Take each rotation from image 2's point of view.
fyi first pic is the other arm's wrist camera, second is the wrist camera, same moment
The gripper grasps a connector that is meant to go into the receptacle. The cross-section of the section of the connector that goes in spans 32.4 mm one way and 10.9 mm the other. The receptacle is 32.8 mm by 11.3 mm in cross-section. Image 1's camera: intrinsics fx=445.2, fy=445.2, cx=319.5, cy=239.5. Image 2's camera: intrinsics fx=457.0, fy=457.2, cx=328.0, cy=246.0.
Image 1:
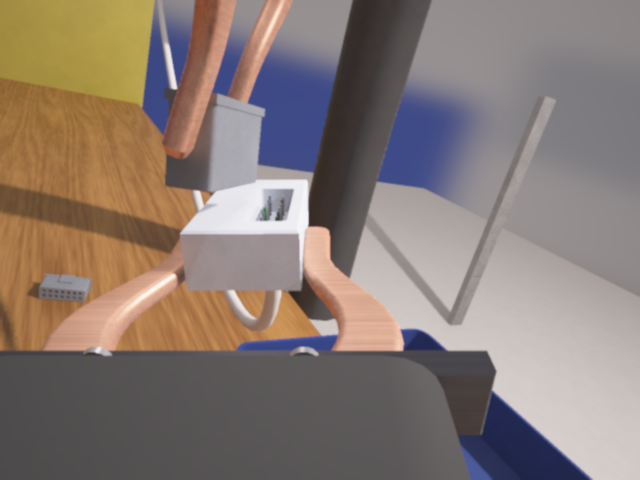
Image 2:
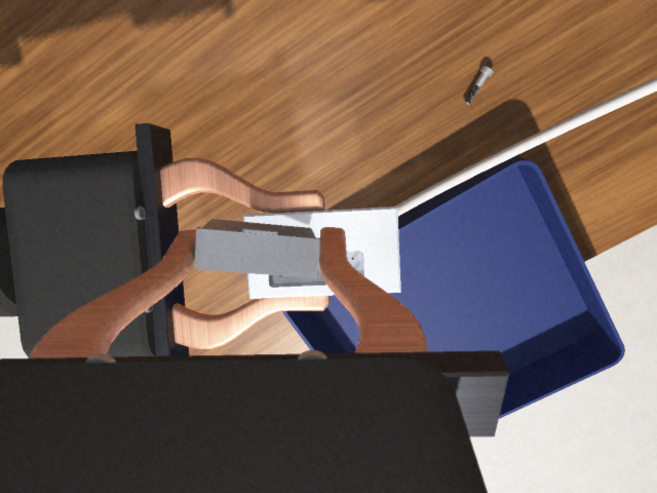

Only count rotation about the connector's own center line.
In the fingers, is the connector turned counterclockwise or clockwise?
clockwise

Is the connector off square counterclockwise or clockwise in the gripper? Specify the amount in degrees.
clockwise, 7°
